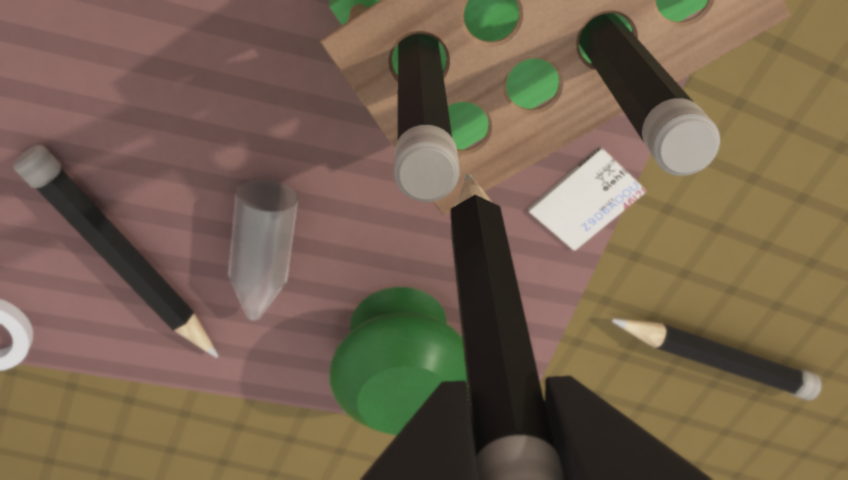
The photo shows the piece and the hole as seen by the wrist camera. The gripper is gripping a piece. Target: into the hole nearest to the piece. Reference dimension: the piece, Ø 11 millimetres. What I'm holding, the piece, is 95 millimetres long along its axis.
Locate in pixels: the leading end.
[468, 175]
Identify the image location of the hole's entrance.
[462, 127]
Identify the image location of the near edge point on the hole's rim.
[458, 103]
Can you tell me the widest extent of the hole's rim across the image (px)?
53 px
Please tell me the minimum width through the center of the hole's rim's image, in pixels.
49 px
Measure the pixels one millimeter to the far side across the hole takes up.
3.9
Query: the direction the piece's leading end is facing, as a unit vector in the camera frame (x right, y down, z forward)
[-0.03, -0.49, 0.87]
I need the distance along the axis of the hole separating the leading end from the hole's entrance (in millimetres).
26.2 mm
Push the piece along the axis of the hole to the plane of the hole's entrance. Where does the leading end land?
[460, 130]
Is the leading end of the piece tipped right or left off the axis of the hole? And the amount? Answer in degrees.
0°
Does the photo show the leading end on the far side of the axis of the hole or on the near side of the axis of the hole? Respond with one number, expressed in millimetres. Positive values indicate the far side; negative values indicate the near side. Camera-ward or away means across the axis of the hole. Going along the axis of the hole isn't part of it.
0.5
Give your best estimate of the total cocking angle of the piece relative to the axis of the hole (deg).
0°
